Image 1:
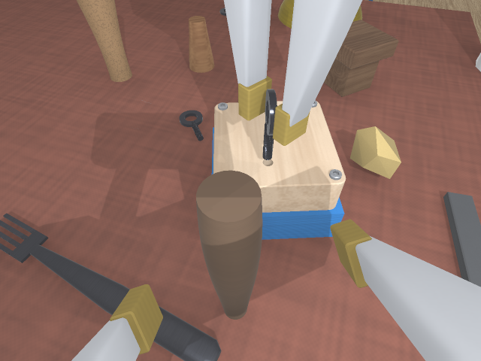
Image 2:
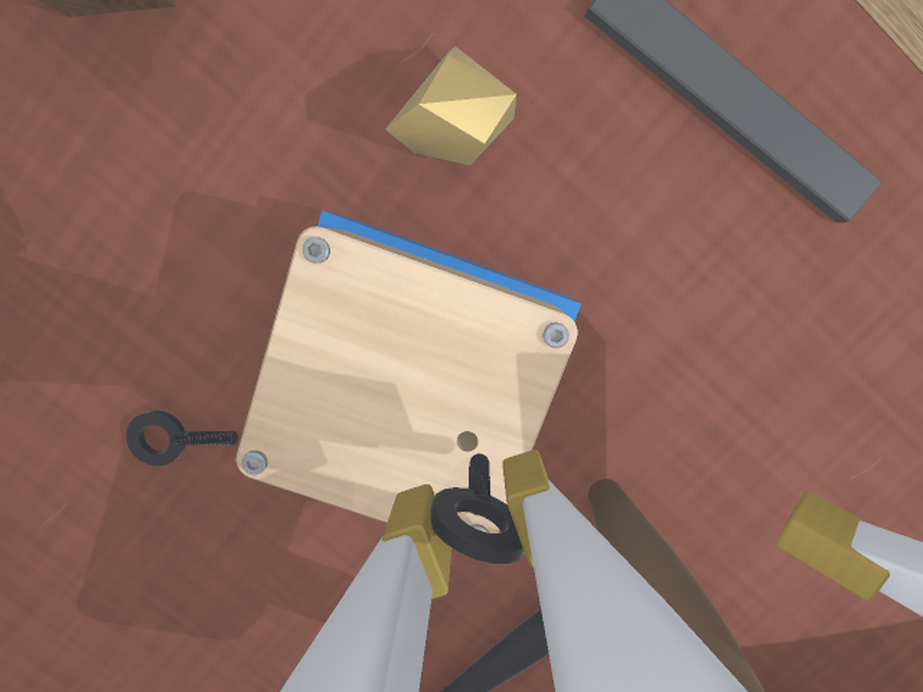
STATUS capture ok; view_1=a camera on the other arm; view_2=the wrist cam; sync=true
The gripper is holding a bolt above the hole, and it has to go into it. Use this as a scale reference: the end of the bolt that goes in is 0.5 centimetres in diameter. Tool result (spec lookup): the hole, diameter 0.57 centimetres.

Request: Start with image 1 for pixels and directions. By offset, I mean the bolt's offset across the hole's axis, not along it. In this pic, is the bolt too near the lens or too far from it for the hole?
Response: Too near

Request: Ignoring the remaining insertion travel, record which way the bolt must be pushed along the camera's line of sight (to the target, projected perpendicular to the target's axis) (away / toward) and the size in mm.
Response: Away, 4 mm
